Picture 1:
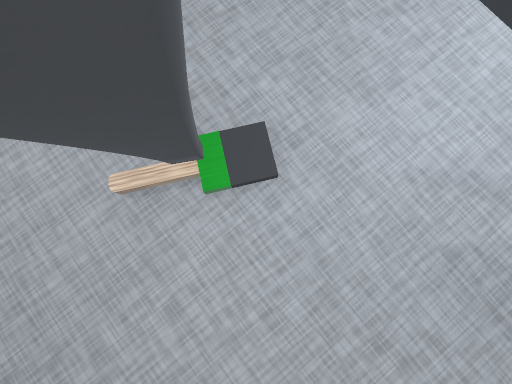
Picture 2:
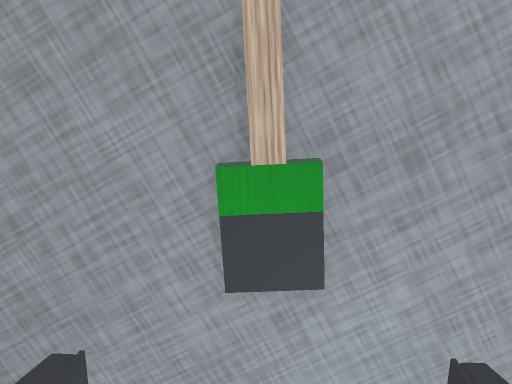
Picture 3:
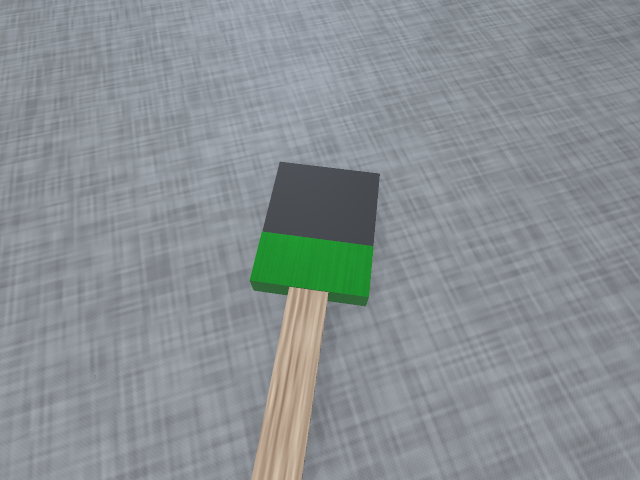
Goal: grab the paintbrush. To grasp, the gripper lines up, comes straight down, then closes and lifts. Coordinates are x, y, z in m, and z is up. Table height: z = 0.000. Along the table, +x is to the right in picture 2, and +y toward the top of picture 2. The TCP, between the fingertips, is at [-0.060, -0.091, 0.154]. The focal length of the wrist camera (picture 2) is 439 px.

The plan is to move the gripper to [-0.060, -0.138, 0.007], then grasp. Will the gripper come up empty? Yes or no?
No

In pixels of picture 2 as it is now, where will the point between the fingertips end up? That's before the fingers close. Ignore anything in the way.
[266, 279]
